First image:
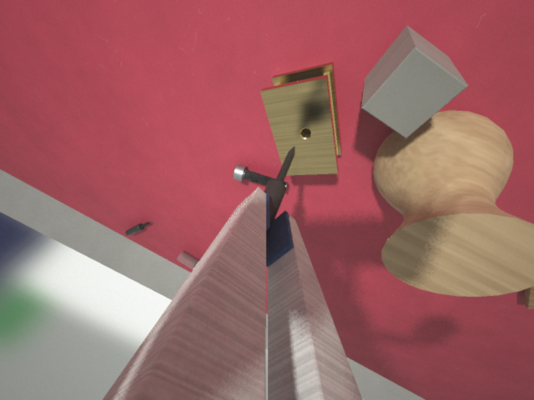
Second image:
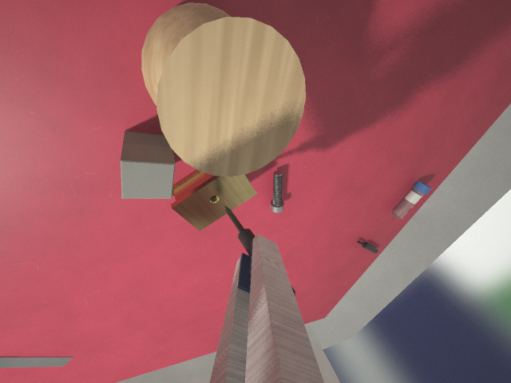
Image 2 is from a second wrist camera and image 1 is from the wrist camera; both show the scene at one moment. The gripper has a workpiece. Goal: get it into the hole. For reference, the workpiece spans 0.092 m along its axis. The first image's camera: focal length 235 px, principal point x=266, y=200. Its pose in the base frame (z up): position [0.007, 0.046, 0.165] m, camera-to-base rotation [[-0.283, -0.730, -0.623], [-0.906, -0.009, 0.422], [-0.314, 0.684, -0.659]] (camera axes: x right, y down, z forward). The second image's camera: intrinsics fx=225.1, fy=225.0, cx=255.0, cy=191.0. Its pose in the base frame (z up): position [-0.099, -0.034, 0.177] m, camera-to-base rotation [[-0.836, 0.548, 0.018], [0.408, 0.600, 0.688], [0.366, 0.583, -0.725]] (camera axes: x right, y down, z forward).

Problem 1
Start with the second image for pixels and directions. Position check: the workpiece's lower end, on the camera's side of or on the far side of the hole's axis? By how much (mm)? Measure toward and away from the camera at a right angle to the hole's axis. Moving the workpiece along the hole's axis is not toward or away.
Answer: Far side, 5.5 mm
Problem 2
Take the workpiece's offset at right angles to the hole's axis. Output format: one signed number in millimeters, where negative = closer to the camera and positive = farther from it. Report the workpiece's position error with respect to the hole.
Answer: 5.5
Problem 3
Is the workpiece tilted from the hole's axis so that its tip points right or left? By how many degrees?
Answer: Left, 8°
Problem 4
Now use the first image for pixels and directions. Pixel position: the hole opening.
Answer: x=305, y=133
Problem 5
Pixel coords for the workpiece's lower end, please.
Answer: x=294, y=146
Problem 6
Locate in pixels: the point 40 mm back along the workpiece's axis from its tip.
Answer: x=274, y=192
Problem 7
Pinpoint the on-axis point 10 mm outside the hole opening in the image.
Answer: x=302, y=141
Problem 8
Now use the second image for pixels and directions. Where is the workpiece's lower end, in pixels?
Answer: x=225, y=205
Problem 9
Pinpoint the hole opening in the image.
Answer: x=214, y=199
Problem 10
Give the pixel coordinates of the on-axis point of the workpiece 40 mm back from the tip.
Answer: x=247, y=238
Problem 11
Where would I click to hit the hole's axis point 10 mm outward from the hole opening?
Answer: x=217, y=206
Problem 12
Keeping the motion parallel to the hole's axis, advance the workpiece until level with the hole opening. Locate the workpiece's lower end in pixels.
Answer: x=222, y=200
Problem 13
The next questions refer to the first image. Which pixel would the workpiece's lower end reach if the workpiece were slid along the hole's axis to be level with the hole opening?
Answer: x=296, y=140
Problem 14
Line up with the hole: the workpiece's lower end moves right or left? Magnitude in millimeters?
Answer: Right, 3.5 mm
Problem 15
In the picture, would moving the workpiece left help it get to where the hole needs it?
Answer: No
